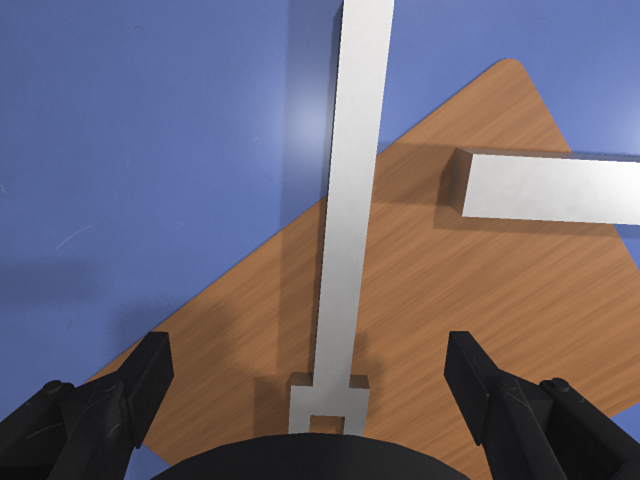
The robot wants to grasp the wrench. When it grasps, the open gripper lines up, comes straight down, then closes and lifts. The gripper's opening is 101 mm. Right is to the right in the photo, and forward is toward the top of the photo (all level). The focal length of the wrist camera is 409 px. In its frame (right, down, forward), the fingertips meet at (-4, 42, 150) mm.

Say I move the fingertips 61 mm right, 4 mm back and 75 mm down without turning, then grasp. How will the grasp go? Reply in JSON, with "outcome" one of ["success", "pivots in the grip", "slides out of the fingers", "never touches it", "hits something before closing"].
{"outcome": "hits something before closing"}

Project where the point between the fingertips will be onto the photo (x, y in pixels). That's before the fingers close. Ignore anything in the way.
(421, 275)

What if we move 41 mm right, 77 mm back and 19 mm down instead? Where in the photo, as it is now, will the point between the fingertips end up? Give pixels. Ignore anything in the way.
(397, 463)

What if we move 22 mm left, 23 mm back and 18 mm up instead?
(247, 441)
